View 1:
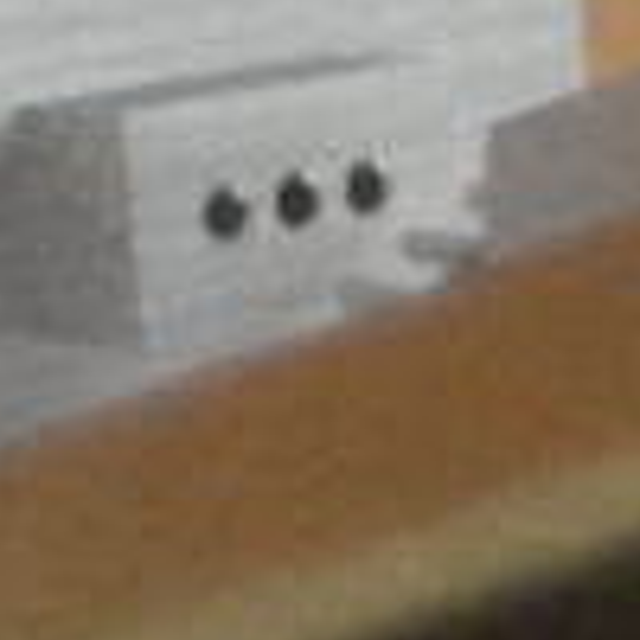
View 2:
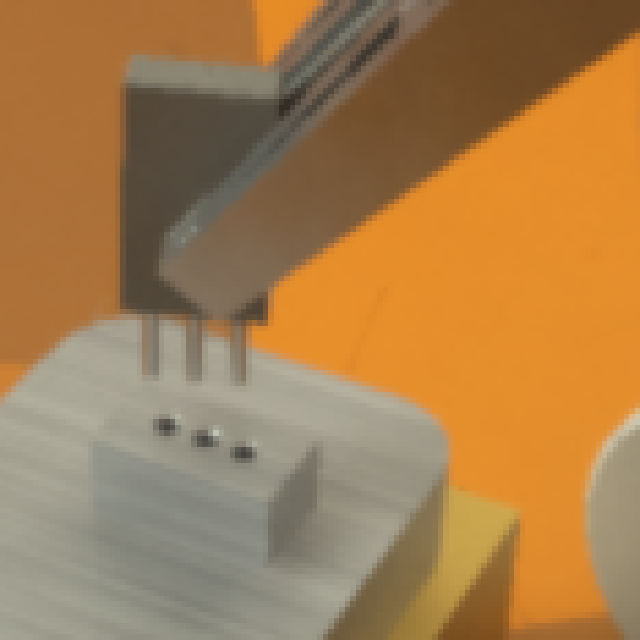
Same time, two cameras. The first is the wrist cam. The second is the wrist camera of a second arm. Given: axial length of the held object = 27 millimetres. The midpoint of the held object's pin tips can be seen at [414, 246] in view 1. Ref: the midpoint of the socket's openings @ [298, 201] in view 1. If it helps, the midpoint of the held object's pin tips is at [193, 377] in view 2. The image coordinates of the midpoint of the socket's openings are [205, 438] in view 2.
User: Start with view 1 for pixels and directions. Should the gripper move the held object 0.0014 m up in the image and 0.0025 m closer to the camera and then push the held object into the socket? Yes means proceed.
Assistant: No. Tilt the held object's tail end 2° up in the image, pivoting on its tip. Roll it 22° clockwise, as seen from its tail end. Then make that move, and push it straight in.
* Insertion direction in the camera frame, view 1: [-0.58, 0.06, 0.81]
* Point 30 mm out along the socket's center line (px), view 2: [210, 114]
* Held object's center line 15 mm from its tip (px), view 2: [199, 216]
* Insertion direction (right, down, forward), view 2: [-0.09, 0.78, 0.62]
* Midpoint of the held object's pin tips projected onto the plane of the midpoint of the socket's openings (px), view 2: [193, 417]
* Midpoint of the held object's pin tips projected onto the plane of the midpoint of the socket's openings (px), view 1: [346, 241]
